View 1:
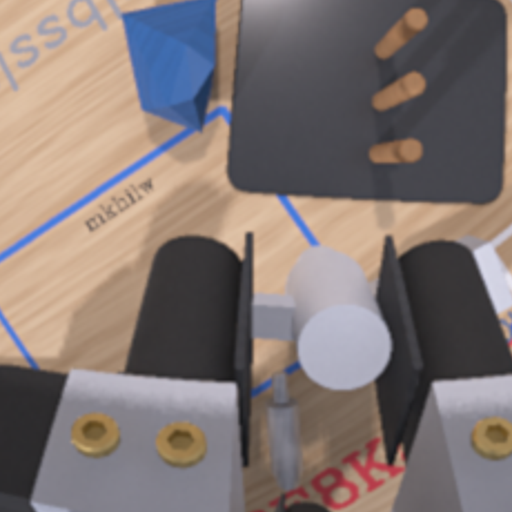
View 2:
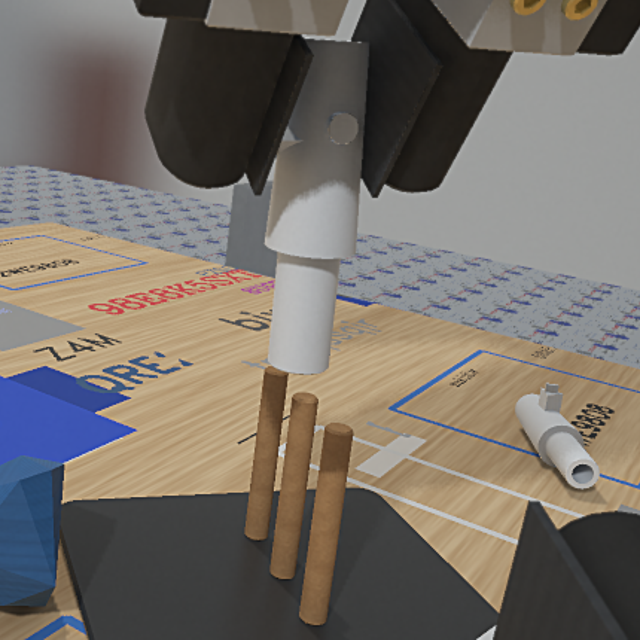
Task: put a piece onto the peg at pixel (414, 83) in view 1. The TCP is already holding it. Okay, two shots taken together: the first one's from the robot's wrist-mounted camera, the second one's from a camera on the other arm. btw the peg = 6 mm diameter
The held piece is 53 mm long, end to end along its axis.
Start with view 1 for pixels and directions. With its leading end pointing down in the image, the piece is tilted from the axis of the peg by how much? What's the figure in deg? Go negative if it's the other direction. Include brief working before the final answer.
Leading end at (319, 268)
50 mm back along its center line: (342, 340)
If it were straight, that would be at (358, 331)
The difference has a component of 8.3 px down in the image
At about 7.12 px/mm, that's 8.3 / 7.12 = 1.2 mm
Its tail end leans asin(1.2 / 50) = 1° that way, so its leading end points up in the image
Final answer: -1
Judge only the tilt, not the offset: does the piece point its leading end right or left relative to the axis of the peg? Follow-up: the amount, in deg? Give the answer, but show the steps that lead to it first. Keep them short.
Leading end at (319, 268)
50 mm back along its center line: (342, 340)
If it were straight, that would be at (358, 331)
The difference has a component of 15.8 px left
At about 7.59 px/mm, that's 15.8 / 7.59 = 2.1 mm
Its tail end leans asin(2.1 / 50) = 2° that way, so its leading end points right
Final answer: Right, 2°
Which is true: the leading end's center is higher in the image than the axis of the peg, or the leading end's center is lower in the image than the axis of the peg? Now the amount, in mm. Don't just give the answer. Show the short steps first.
Leading end at (319, 268), peg at (414, 83)
Gap along the axis ≈ 23.7 mm
Pushed straight on, it lands at (310, 252)
Its miss has a component of 169.5 px down in the image
Scale that way ≈ 3.94 px/mm
Offset = 169.5 / 3.94 = 43.0 mm
Final answer: Lower, 43.0 mm
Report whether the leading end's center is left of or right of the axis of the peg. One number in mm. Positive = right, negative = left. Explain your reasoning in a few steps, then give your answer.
Leading end at (319, 268), peg at (414, 83)
Gap along the axis ≈ 23.7 mm
Pushed straight on, it lands at (310, 252)
Its miss has a component of 105.9 px left
Scale that way ≈ 3.9 px/mm
Offset = 105.9 / 3.9 = 27.2 mm
Final answer: -27.2
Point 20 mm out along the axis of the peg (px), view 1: (436, 72)
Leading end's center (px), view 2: (298, 364)
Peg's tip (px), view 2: (305, 395)
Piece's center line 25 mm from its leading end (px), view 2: (312, 218)
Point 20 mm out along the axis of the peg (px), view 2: (316, 310)
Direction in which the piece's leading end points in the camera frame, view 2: [-0.07, 0.97, 0.22]
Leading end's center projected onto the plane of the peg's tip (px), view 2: (281, 494)
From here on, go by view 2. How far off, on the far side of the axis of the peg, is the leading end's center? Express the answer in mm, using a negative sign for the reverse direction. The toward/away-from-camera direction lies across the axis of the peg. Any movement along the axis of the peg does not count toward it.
-50.8
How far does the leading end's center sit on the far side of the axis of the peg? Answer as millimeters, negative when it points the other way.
-50.8
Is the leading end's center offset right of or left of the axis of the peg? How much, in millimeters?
Left, 2.2 mm
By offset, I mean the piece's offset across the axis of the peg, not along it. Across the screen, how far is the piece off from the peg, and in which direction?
2.2 mm to the left
